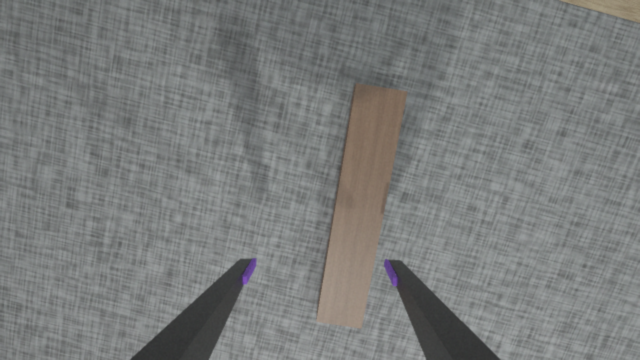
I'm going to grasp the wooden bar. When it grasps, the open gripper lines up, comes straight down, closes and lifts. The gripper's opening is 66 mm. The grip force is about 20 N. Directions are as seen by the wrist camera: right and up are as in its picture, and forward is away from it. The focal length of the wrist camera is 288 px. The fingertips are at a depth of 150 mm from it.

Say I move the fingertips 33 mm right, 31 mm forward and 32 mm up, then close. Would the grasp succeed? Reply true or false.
true
